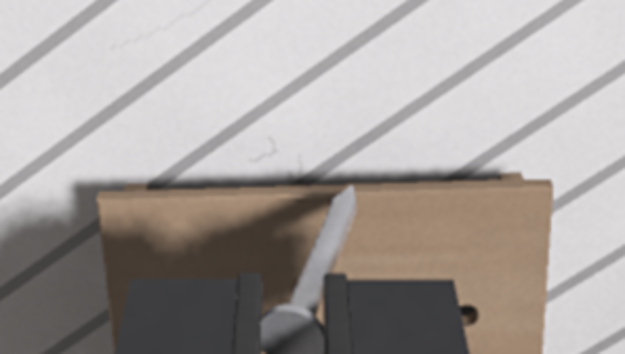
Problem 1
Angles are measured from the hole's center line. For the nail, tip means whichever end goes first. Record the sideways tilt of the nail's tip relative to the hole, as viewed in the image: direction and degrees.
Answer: Right, 13.8°
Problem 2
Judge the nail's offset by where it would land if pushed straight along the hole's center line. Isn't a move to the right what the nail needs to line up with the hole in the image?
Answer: Yes
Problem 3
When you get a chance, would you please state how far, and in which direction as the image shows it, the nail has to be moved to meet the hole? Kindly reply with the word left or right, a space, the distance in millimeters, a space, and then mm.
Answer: right 11.6 mm
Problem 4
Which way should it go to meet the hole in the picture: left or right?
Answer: Right
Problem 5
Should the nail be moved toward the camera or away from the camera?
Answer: away from the camera
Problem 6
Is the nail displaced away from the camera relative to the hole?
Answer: No
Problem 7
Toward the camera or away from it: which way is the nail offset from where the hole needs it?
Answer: Toward
